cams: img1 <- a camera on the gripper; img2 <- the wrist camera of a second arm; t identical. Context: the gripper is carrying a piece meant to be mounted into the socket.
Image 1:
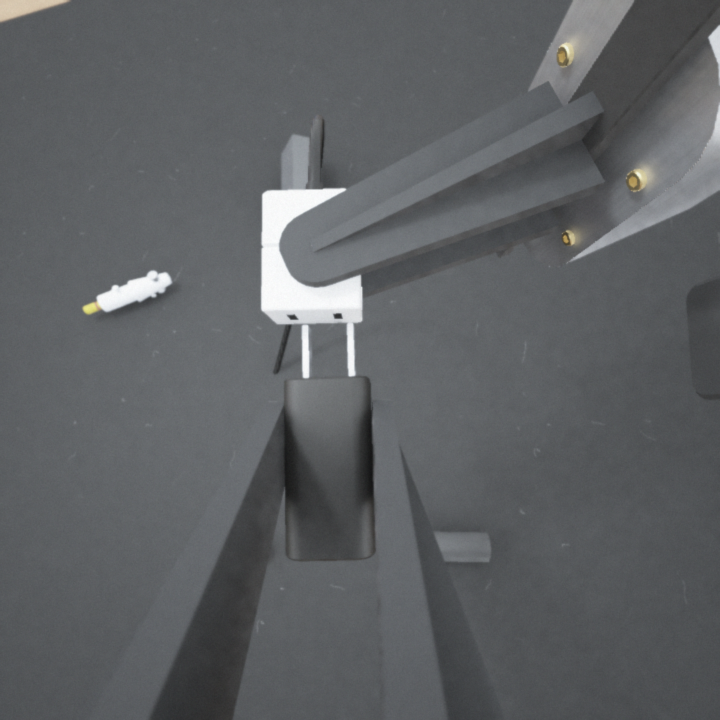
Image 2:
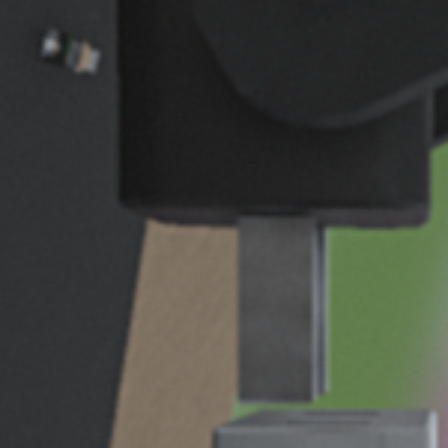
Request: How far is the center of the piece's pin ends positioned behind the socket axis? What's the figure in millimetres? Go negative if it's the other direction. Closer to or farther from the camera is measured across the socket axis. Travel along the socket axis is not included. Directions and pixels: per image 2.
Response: -2.9
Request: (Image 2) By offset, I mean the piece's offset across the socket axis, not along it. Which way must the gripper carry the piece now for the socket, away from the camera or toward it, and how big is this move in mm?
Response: Away from the camera, 2.9 mm.
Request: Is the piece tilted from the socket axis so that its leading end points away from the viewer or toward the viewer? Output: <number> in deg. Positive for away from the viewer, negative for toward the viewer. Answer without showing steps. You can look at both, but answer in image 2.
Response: +1
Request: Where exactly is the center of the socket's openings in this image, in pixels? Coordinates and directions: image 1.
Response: (315, 316)
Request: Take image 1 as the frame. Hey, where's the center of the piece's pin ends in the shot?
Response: (328, 325)
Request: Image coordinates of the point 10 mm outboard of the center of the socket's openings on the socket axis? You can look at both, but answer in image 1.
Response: (315, 352)
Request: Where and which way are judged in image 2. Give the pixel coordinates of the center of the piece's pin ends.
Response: (284, 400)
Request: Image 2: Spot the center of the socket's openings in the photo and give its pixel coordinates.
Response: (335, 417)
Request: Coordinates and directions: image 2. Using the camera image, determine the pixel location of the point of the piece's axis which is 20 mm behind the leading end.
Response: (284, 171)
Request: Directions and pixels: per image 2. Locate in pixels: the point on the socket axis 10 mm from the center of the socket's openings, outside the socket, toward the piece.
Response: (334, 307)
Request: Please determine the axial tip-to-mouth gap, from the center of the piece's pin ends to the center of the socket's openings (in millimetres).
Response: 1.7 mm
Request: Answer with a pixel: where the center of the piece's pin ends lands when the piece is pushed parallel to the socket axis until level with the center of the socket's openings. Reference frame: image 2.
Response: (284, 419)
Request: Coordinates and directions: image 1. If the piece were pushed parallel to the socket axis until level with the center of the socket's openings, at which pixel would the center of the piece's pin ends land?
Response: (328, 319)
